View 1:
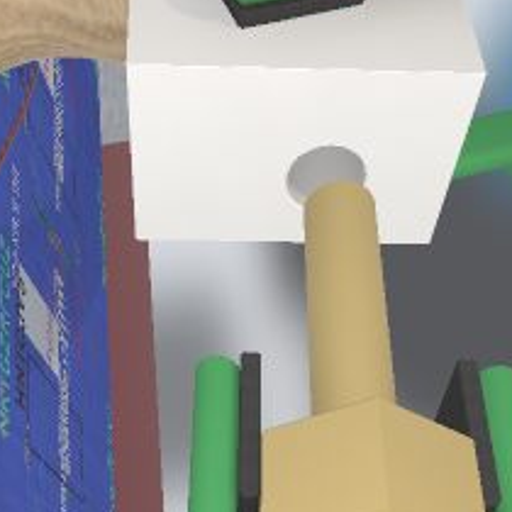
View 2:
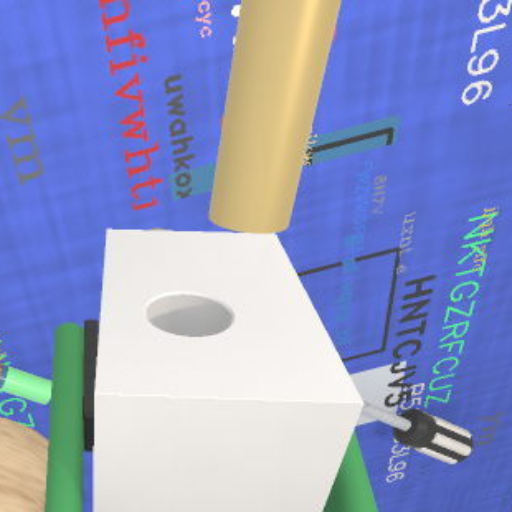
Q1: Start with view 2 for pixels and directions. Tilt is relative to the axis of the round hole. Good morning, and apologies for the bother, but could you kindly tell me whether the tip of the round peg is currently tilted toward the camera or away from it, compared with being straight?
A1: Toward
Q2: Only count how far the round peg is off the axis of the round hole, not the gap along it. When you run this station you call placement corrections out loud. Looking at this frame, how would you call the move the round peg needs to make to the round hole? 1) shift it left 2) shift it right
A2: 1
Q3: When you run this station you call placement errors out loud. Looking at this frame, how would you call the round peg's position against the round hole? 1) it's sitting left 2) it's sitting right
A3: 2
